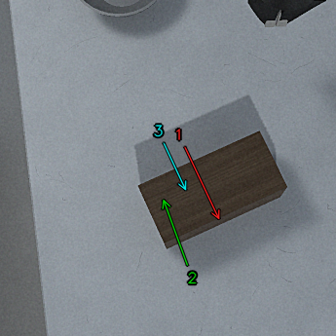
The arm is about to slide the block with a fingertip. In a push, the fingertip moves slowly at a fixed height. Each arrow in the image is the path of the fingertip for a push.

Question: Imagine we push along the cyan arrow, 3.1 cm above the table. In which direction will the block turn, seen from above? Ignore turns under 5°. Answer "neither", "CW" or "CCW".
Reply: CCW
